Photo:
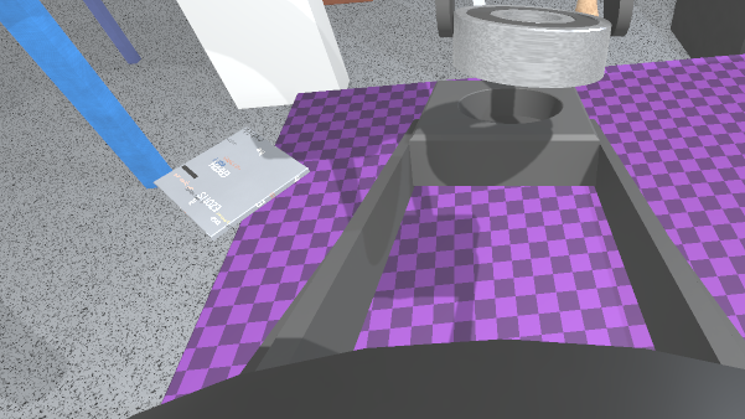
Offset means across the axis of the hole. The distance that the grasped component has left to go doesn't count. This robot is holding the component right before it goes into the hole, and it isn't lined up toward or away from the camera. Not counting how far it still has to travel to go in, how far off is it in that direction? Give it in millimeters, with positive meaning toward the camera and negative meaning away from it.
+42.8 mm
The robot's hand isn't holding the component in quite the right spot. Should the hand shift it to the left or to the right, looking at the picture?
It should shift it to the left.
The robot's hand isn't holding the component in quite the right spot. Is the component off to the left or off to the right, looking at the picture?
It's off to the right.
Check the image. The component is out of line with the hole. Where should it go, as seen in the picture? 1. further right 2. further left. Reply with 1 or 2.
2
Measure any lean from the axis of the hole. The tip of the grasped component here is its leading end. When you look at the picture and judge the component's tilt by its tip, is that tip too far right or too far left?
The tip is too far left.
